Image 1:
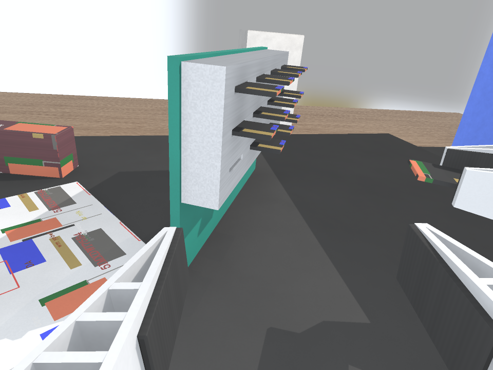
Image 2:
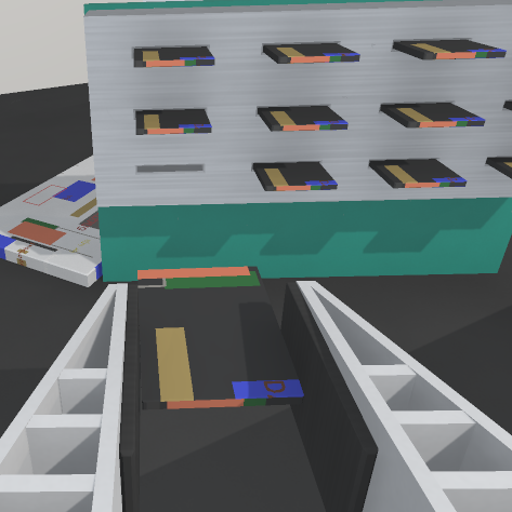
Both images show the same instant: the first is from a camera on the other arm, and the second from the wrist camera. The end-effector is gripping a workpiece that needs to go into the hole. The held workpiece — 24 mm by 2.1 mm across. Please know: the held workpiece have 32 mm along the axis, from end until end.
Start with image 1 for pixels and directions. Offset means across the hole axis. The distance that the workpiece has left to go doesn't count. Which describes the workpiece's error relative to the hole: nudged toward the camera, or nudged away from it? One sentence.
It's nudged toward the camera.
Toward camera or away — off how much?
4.4 mm toward the camera.
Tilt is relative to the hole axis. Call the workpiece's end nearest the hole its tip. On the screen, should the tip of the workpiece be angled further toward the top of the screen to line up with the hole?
No
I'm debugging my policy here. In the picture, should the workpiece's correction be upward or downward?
Downward
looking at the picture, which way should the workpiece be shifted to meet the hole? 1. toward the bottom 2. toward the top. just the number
1
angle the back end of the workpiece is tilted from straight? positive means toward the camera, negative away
-2°
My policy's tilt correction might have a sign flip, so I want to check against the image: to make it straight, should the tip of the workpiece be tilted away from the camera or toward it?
The tip should be tilted away from the camera.
